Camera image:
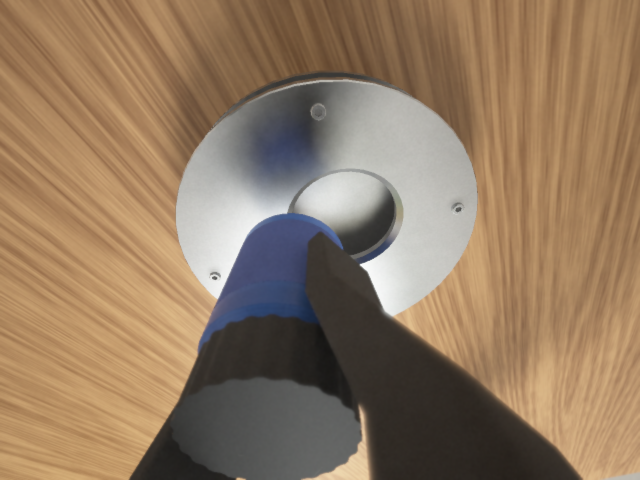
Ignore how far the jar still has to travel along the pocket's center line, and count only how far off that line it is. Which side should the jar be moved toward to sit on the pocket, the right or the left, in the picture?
right
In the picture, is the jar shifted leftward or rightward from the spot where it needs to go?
It's shifted leftward.
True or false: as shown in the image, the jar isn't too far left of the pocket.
False
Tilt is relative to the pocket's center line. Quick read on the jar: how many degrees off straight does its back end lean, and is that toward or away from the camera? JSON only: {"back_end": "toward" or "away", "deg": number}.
{"back_end": "toward", "deg": 8}
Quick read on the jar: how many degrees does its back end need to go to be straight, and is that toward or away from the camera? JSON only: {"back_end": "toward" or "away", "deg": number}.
{"back_end": "away", "deg": 8}
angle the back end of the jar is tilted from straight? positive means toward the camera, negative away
+8°
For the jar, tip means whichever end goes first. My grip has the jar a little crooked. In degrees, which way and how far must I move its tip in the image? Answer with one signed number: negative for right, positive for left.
3°
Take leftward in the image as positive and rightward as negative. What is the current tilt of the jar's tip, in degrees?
-3°
